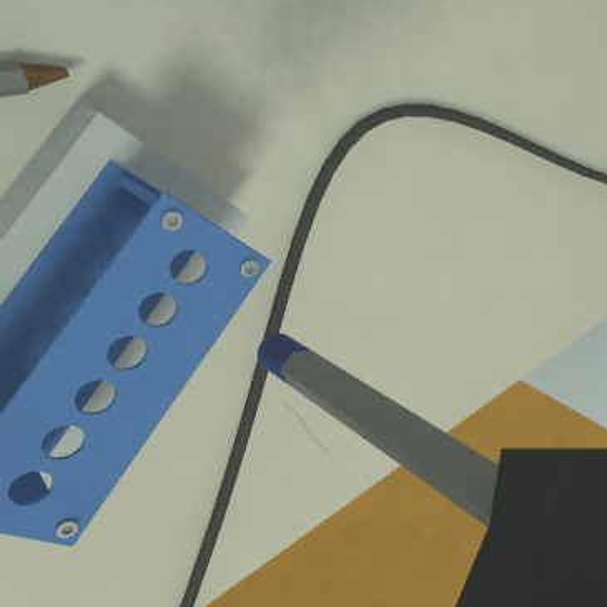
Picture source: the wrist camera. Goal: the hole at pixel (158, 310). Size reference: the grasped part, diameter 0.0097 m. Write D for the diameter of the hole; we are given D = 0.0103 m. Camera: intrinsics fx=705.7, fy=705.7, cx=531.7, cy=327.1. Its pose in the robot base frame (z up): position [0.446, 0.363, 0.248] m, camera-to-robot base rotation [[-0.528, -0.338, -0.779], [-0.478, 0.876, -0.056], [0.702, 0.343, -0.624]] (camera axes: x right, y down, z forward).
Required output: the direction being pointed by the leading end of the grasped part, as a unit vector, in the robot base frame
[-0.07, 0.05, -1.00]

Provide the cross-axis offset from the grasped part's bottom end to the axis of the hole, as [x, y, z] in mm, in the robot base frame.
[8.6, 8.6, 0.0]

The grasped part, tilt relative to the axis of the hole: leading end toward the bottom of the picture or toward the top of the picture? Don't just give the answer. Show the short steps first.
Leading end at (274, 350)
50 mm back along its center line: (384, 423)
If it were straight, that would be at (389, 438)
The difference has a component of 16.6 px toward the top of the picture
At about 3.96 px/mm, that's 16.6 / 3.96 = 4.2 mm
Its rear end leans asin(4.2 / 50) = 5° that way, so its leading end points toward the bottom of the picture
Answer: Down

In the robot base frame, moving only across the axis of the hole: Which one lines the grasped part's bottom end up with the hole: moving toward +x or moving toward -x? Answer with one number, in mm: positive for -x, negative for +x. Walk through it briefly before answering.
Move to the right ≈ -12.2 mm, along [-0.74, -0.67, 0.00]
Move toward the bottom of the picture ≈ 0.6 mm, along [-0.67, 0.74, 0.00]
x: -12.2 × -0.74 + 0.6 × -0.67 = 8.6 mm
Answer: -8.6

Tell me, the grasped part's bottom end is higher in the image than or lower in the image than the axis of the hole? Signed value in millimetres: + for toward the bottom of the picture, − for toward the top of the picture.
-0.6

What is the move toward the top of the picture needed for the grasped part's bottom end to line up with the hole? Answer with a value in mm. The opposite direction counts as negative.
-0.6

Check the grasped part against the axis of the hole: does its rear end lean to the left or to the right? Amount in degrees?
Left, 1°

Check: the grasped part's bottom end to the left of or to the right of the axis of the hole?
Right

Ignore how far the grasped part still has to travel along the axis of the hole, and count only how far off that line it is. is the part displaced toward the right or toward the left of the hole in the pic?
toward the right

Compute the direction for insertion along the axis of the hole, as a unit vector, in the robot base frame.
[0.00, 0.00, -1.00]
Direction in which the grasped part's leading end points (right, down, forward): [-0.69, -0.27, 0.67]
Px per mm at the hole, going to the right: 3.9
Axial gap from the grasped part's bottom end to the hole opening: 44.6 mm
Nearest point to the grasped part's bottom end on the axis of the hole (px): (227, 370)
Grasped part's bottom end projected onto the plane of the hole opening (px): (201, 294)
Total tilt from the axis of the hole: 5°
